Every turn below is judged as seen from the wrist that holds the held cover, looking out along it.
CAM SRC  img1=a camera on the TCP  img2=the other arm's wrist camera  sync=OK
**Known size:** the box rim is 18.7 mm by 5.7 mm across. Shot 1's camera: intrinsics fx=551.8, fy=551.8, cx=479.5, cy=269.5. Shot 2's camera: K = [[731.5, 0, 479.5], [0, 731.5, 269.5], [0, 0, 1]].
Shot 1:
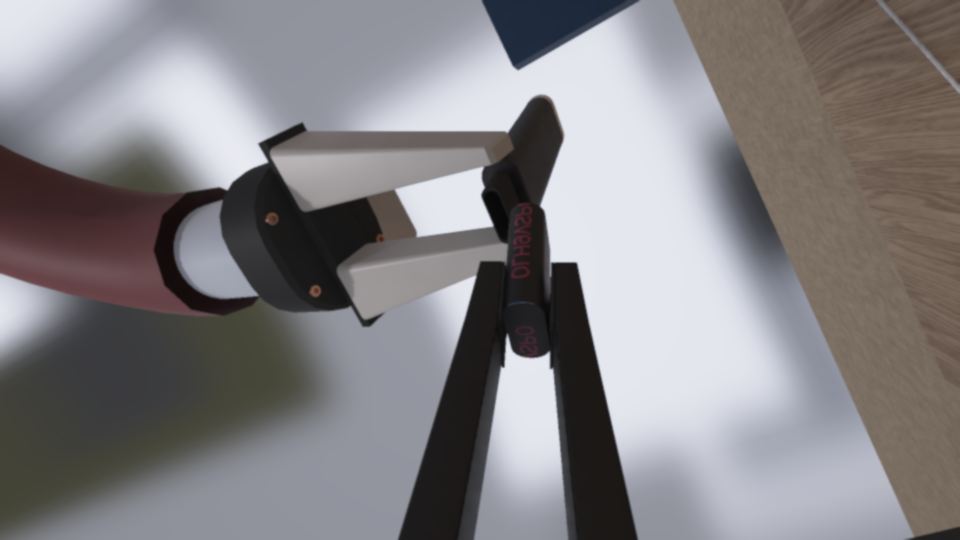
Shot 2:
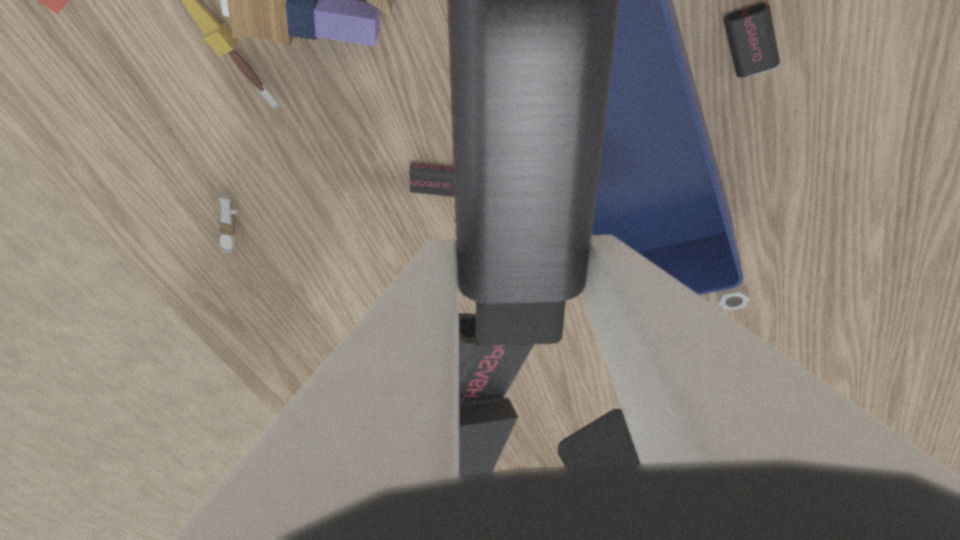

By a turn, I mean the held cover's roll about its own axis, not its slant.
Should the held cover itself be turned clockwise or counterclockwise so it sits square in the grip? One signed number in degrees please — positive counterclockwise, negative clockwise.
-6.5
